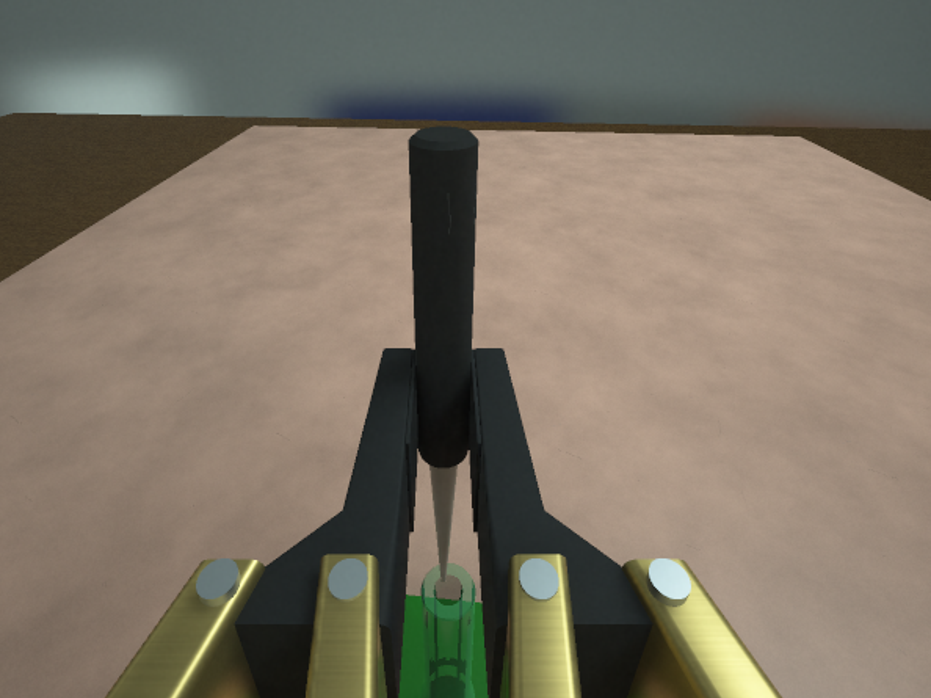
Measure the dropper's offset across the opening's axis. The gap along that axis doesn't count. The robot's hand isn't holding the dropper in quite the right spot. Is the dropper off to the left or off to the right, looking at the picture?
It's off to the left.
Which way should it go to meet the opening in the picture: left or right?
Right
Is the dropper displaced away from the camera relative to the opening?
No
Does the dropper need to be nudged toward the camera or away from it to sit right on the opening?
Away from it
